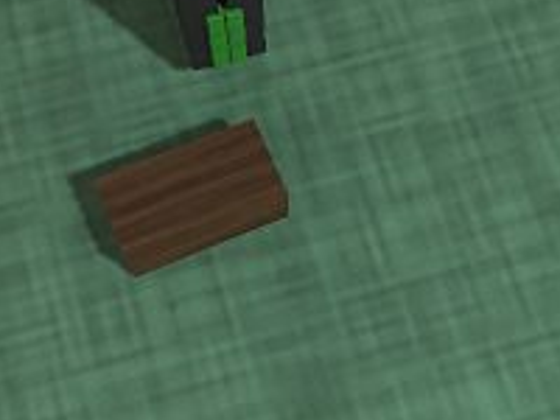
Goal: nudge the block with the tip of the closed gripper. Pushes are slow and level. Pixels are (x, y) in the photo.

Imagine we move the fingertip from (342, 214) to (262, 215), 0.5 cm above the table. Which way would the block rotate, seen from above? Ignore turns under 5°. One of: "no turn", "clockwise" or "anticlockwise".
no turn
